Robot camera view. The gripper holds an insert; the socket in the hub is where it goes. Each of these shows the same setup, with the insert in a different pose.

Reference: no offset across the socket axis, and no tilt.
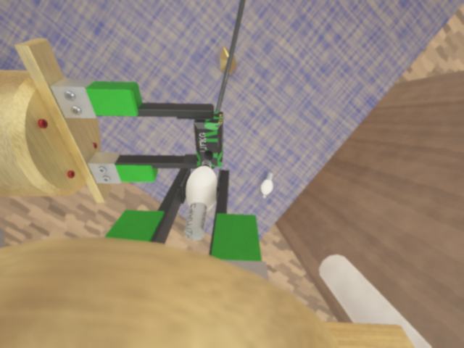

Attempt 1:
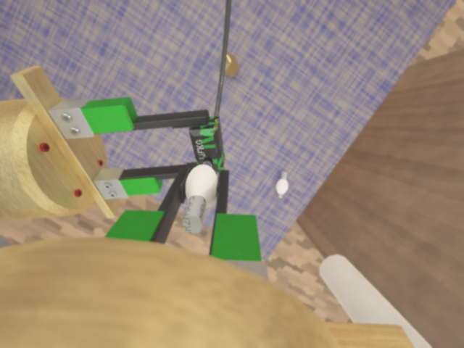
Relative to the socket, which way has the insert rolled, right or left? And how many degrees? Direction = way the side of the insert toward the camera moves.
Right, 4 degrees
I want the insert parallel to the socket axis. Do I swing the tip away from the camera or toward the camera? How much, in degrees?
Toward, 7 degrees

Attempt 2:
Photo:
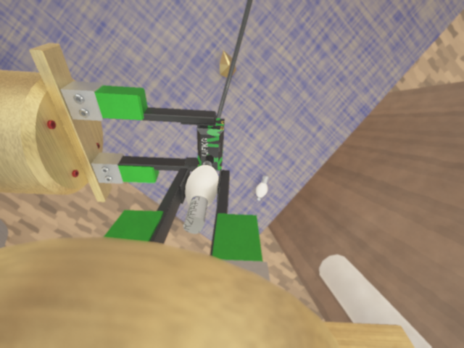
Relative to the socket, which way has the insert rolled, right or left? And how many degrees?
Right, 19 degrees
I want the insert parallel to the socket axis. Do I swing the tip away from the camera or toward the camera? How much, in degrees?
Toward, 7 degrees

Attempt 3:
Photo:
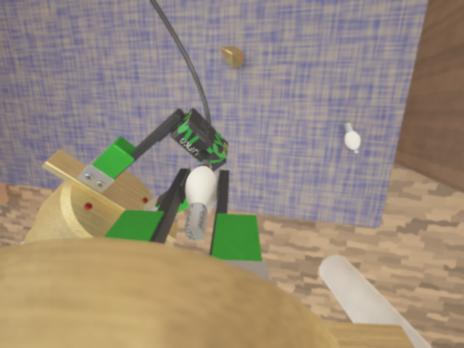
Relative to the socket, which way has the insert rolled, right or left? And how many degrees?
Right, 26 degrees
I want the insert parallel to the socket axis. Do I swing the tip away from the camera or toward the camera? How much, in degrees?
0 degrees
